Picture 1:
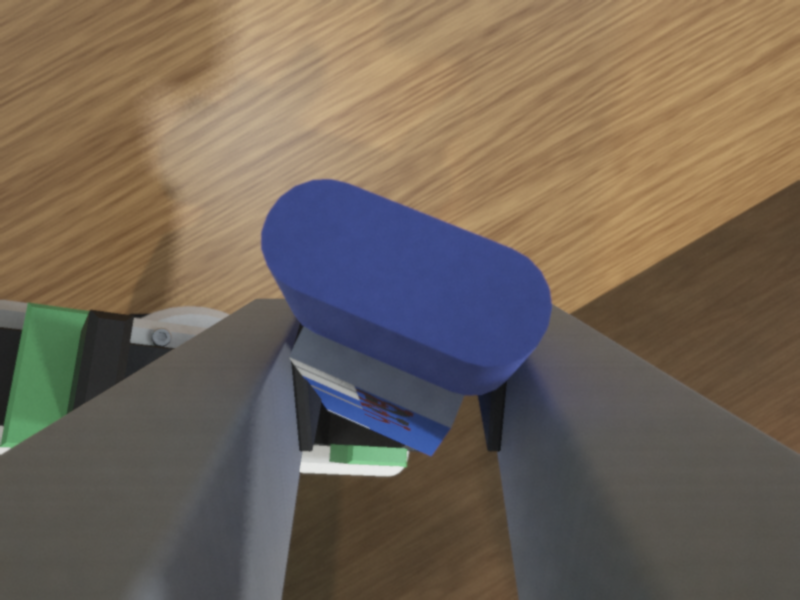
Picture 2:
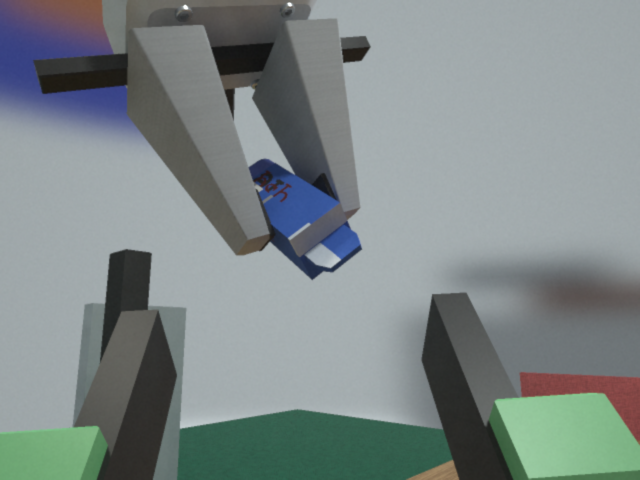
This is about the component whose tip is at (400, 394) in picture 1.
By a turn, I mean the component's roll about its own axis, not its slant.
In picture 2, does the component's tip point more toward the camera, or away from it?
Toward
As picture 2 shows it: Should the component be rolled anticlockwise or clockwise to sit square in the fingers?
Clockwise
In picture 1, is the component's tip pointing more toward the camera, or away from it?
Away
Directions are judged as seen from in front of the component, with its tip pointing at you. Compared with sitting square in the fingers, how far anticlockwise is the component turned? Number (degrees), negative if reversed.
24
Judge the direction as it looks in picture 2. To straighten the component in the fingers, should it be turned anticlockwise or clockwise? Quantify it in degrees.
24° clockwise
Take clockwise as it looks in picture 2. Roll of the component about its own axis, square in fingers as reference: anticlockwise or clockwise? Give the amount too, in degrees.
24° anticlockwise
